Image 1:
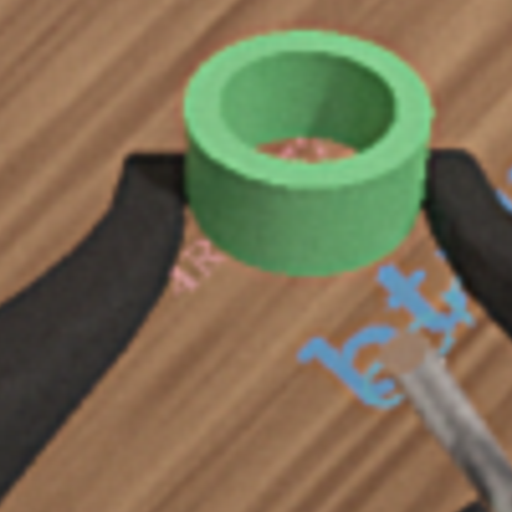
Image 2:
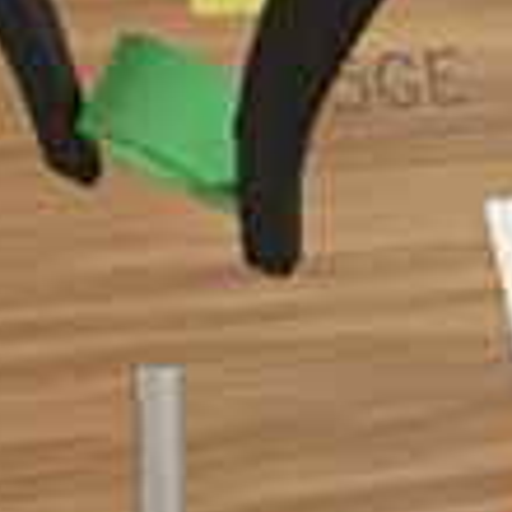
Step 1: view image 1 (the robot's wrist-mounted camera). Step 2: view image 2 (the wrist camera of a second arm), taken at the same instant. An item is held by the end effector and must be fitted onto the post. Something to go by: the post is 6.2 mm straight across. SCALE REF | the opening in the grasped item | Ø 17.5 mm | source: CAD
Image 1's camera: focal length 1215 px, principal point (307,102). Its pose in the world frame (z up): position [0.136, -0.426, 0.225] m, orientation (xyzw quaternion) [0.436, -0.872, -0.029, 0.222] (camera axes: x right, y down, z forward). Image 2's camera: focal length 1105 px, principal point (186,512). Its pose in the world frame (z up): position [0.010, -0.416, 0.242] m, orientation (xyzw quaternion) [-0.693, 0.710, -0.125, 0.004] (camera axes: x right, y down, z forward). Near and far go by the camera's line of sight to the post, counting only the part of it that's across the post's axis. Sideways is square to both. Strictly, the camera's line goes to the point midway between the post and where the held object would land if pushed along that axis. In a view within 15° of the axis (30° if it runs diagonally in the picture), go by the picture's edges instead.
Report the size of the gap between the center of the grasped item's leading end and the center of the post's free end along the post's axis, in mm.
25.3
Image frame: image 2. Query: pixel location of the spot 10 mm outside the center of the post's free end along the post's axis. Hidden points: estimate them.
(156,291)
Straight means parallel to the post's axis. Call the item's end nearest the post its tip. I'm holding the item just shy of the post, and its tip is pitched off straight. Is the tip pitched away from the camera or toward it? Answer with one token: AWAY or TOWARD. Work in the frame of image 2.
AWAY
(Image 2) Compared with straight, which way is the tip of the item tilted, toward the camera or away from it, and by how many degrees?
Away from the camera, 12°
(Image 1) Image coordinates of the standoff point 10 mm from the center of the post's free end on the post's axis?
(366,299)
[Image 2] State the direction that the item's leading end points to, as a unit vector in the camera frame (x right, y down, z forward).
[-0.44, 0.88, 0.16]
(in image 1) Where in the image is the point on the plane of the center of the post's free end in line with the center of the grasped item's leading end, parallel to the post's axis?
(404,337)
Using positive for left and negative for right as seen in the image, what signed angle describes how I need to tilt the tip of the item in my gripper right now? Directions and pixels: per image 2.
-27°
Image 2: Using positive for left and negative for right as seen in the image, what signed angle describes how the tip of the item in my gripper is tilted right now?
27°
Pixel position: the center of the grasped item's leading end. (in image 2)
(163,173)
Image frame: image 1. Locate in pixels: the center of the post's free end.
(403,352)
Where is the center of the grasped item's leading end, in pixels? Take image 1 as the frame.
(304,192)
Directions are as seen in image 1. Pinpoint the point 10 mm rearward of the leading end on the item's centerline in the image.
(307,118)
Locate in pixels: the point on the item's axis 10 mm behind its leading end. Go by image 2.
(198,98)
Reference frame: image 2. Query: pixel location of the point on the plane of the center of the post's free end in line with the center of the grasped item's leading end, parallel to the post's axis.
(166,373)
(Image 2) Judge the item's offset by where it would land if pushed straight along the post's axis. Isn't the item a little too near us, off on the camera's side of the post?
No
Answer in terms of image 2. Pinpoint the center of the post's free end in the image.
(157,371)
